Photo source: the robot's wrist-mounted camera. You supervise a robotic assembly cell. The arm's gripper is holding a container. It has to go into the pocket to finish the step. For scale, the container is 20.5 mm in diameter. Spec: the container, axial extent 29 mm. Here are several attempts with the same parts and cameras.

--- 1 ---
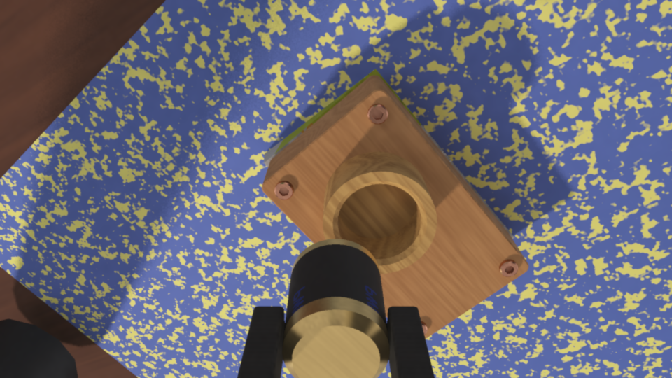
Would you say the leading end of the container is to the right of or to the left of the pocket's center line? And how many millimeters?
Left, 12.0 mm
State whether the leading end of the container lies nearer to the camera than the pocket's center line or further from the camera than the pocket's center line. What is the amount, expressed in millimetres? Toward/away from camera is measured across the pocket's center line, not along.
Further, 0.1 mm
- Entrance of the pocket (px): [379, 224]

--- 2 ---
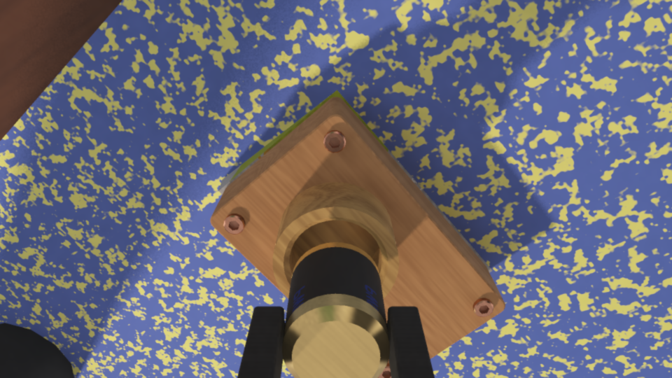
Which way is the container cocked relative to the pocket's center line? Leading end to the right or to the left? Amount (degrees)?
Left, 0.1 degrees
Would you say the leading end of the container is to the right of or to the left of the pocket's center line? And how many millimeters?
0.0 mm
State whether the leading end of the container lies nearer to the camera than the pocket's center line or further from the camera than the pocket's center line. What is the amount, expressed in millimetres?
Further, 0.1 mm
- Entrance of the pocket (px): [335, 264]
